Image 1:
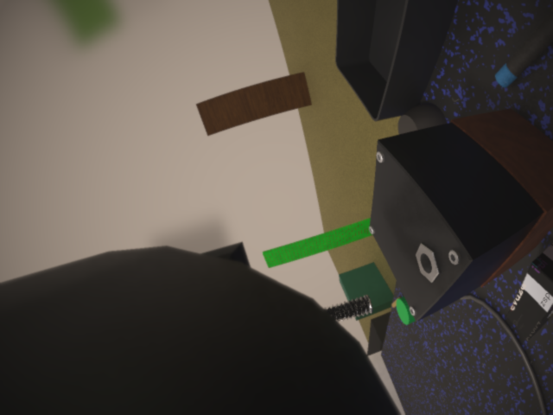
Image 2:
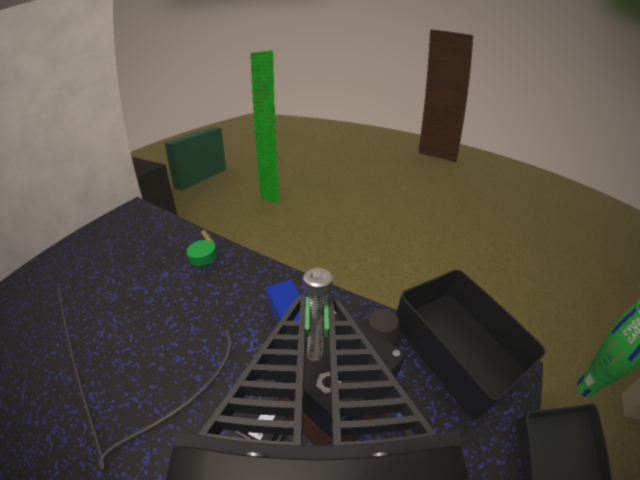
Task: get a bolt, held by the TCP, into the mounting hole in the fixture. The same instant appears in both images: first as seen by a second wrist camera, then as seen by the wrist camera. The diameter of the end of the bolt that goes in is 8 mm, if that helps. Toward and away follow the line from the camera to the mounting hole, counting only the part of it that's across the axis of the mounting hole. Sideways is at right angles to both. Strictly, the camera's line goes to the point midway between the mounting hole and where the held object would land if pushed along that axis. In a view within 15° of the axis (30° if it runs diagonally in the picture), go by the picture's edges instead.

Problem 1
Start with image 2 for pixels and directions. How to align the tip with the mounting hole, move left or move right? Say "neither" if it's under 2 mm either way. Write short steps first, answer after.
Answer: Tip at (314, 355), mounting hole at (329, 381)
Gap along the axis ≈ 25.6 mm
Pushed straight in, it lands at (315, 377)
Its miss has a component of 14.2 px left
Scale that way ≈ 1.65 px/mm
Offset = 14.2 / 1.65 = 8.6 mm
So: Right
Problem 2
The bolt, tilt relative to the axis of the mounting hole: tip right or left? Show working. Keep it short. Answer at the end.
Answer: Tip at (314, 355)
50 mm back along its center line: (317, 285)
If it were straight, that would be at (314, 291)
The difference has a component of 3.4 px right
At about 2.36 px/mm, that's 3.4 / 2.36 = 1.4 mm
Its rear end leans asin(1.4 / 50) = 2° that way, so its tip points left
So: Left
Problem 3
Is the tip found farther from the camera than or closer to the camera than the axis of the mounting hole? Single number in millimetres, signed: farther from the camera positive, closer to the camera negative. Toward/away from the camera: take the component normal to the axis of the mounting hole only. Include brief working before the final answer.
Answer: Image 2: tip at (314, 355), mounting hole at (329, 381)
Image 1: tip at (369, 303), mounting hole at (425, 263)
Let g be the gap along the axis, d the offset away from image 2's camera, and s the offset to the right in image 2
s ≈ -8.6 mm
In image 2 it looks 14.0 mm out along the axis: 0.46 g + 0.89 d + 0.05 s = 14.0
In image 1 it looks 25.7 mm out along the axis: 0.89 g + 0.41 d - 0.21 s = 25.7
Solving: g = 25.4 mm, d = 3.1 mm
So: 3.1
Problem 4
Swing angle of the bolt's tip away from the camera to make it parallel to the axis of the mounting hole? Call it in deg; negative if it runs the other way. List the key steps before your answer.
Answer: If it were straight, the bolt would be seen about 32° from end-on
It's seen about 37° from end-on
Its rear end leans 37 - 32 = 5° farther from the camera, so its tip points closer to the camera
So: 5
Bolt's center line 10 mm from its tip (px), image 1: (345, 310)
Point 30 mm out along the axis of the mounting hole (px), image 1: (357, 291)
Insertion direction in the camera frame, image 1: [0.96, -0.29, -0.02]
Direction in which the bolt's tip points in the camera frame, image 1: [0.96, -0.26, -0.09]
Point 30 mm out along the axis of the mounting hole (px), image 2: (330, 356)
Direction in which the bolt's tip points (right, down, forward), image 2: [-0.04, 0.86, 0.50]
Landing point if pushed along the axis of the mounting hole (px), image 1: (424, 280)
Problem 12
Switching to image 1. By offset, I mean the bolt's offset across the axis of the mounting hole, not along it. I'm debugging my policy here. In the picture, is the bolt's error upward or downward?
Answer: Downward
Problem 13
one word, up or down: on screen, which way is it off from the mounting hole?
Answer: down
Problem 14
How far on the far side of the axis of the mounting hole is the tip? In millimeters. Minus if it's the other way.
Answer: 6.8
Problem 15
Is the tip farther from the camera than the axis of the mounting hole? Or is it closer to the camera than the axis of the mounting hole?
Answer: Farther
